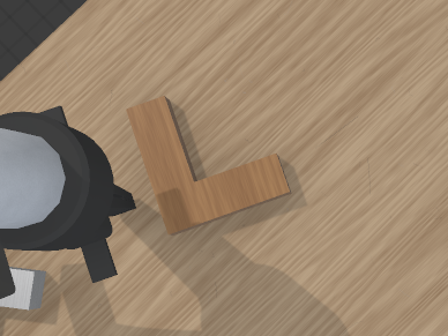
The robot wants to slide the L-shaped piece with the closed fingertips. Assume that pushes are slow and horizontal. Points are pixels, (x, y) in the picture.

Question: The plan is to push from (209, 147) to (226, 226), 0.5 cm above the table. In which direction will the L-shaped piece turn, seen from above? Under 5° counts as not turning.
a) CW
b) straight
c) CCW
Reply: a
